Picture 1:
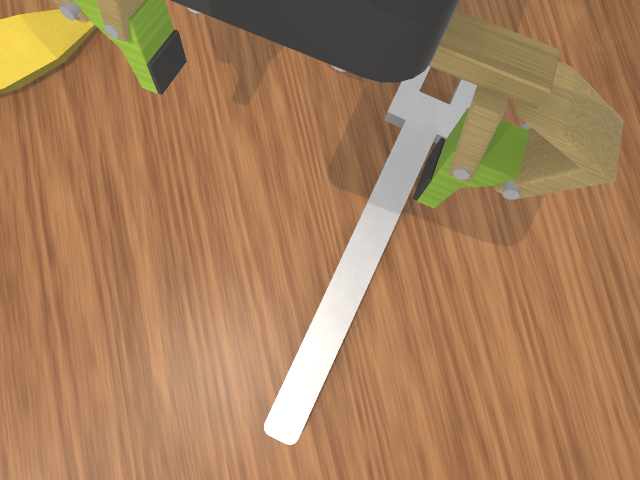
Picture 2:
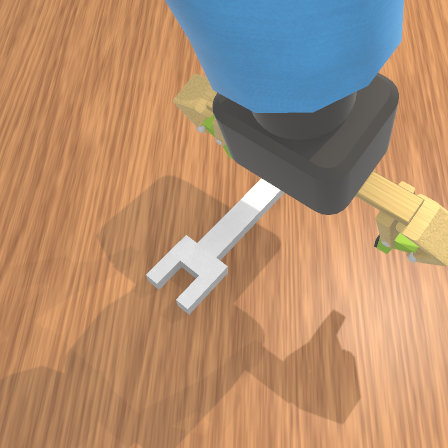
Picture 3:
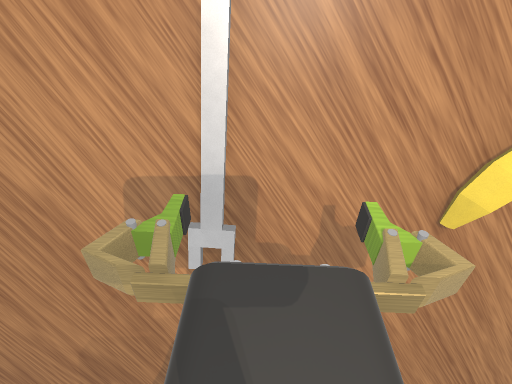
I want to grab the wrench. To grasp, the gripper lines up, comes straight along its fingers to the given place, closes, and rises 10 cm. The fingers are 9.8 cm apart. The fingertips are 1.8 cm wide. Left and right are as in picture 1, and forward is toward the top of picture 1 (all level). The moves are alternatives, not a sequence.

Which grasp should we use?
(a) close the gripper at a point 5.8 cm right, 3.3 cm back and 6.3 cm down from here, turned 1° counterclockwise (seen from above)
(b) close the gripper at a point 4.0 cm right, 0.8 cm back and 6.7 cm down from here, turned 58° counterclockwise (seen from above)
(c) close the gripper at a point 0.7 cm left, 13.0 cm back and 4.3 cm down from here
(a)

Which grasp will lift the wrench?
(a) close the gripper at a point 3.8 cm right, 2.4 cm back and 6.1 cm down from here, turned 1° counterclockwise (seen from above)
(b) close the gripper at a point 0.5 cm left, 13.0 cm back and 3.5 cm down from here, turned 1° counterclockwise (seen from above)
(a)

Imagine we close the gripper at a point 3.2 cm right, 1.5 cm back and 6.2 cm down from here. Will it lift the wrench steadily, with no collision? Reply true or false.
true

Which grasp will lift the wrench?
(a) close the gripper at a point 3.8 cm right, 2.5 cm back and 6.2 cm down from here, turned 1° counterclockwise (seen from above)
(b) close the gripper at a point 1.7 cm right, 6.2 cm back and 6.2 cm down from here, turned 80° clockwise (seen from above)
(a)

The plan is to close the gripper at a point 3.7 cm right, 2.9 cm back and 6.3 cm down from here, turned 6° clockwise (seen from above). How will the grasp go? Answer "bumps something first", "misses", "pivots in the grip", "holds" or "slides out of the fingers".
holds

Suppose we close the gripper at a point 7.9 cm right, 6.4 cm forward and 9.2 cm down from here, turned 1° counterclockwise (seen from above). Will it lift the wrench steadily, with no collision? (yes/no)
no

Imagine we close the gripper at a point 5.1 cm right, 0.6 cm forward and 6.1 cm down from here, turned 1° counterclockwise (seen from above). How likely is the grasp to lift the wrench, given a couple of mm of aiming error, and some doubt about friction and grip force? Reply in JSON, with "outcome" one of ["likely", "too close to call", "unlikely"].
{"outcome": "too close to call"}
